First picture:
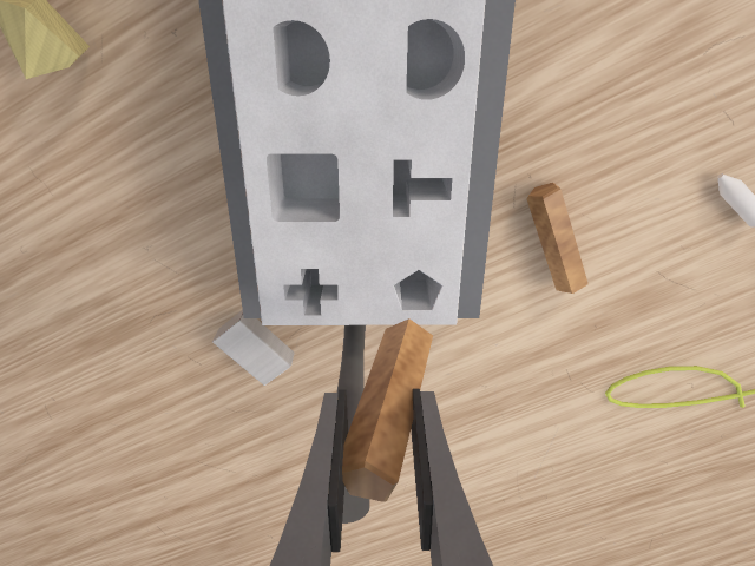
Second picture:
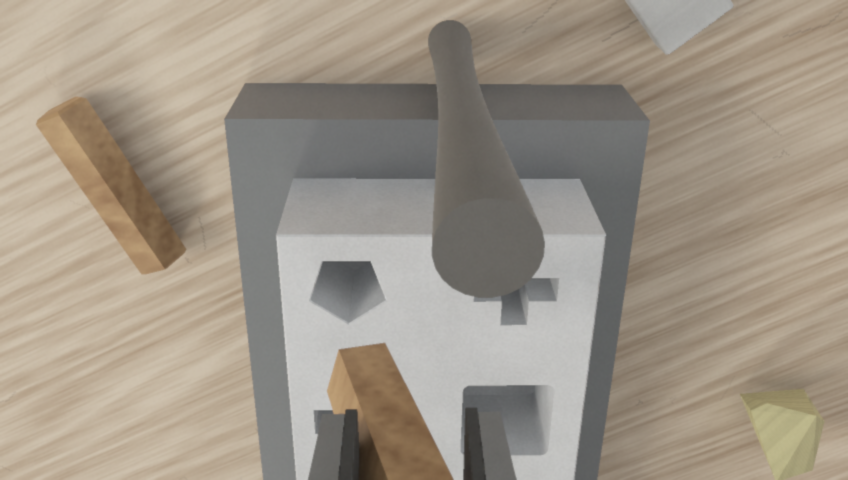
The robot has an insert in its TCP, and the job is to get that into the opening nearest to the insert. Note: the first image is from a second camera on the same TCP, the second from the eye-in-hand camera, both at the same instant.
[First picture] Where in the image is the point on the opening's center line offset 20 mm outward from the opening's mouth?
[421, 317]

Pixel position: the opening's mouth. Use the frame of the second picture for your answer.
[347, 290]

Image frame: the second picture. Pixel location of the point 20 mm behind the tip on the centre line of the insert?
[381, 418]

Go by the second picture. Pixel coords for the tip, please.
[362, 372]

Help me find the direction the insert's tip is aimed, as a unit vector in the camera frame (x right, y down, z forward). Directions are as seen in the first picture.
[0.23, -0.57, 0.79]

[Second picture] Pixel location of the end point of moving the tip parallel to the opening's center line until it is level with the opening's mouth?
[368, 293]

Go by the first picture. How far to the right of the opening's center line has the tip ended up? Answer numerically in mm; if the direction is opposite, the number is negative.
-5.3

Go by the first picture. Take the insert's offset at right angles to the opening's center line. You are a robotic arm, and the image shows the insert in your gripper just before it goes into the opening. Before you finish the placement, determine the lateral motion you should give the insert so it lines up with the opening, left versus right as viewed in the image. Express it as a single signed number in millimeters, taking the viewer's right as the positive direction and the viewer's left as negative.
+5.3 mm

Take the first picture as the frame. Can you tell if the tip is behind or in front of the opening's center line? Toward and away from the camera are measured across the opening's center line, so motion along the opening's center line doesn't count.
in front

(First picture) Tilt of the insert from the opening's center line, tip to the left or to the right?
right

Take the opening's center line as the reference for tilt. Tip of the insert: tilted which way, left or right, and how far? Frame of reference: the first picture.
15° to the right

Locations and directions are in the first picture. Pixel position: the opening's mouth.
[417, 292]

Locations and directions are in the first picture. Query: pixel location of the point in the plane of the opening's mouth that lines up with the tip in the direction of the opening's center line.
[404, 290]

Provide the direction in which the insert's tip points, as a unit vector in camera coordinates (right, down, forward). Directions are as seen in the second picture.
[-0.26, -0.33, 0.91]

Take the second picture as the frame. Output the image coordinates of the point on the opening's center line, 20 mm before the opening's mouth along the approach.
[342, 333]

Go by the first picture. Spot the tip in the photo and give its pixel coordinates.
[409, 336]

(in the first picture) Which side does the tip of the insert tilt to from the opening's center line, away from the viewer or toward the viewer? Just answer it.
toward

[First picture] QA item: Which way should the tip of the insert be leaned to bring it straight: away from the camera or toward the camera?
The tip should be leaned 6° away from the camera.

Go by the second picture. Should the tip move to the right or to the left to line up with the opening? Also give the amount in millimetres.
5.6 mm left

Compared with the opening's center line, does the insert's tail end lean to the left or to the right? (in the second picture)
right

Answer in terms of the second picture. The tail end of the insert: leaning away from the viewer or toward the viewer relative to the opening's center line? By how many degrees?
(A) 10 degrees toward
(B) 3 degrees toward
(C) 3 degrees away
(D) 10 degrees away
A

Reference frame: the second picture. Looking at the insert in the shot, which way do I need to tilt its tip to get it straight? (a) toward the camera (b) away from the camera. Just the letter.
a
